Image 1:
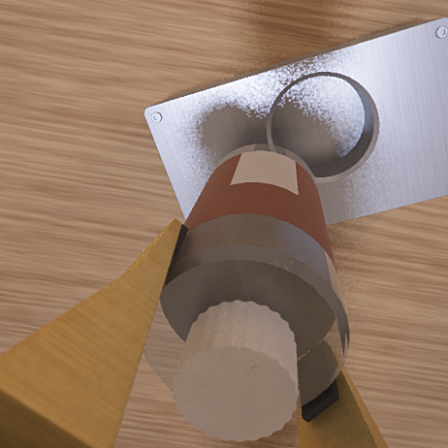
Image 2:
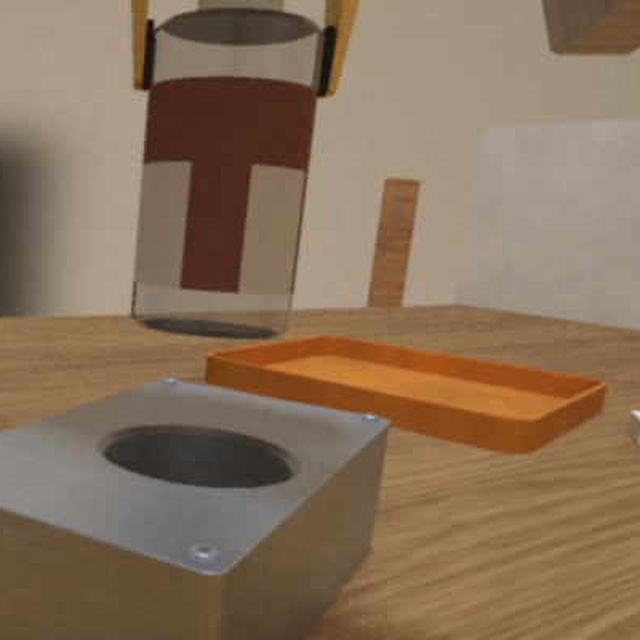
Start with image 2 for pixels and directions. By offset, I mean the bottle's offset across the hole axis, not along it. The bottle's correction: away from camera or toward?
Toward the camera.
